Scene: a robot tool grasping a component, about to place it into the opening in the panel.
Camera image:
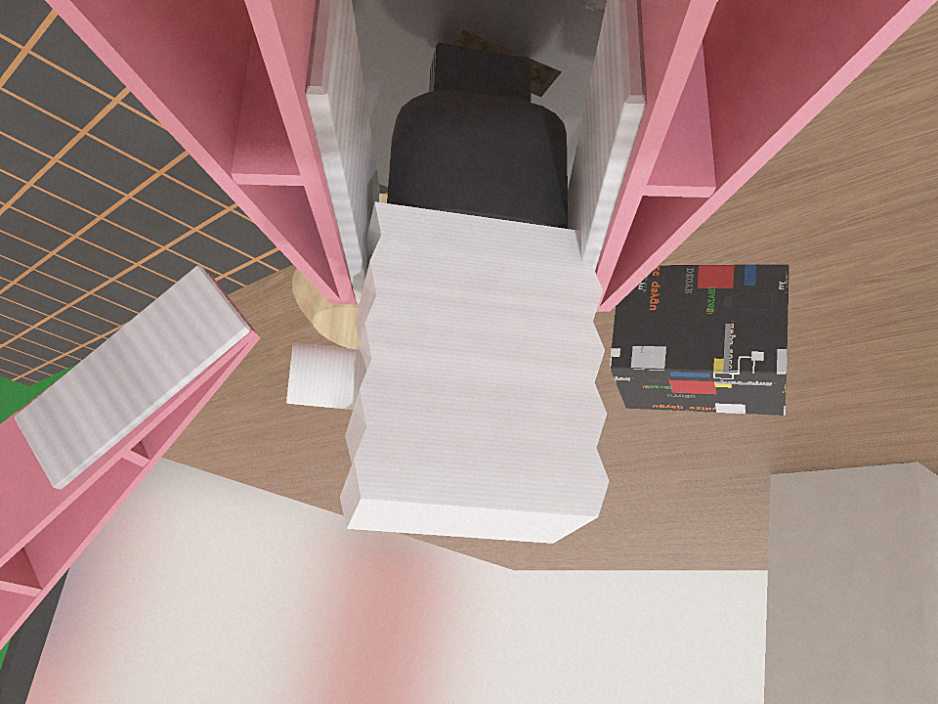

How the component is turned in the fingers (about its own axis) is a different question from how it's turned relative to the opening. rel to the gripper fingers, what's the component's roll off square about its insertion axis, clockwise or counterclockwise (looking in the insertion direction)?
clockwise
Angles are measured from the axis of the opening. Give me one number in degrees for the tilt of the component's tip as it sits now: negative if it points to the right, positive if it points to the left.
+7.3°
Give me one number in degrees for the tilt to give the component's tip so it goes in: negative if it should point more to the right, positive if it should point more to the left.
-7.3°
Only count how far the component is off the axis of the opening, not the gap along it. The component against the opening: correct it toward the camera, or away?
away
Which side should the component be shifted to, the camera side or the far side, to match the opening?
The far side, 0.8 mm.
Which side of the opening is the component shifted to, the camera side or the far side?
The camera side, 0.8 mm.
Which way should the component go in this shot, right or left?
It should go right.
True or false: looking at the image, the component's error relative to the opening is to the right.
False
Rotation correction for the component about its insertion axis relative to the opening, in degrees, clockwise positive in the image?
+10.1
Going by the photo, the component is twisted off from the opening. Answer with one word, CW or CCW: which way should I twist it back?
CW
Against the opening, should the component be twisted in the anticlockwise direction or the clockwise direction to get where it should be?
clockwise
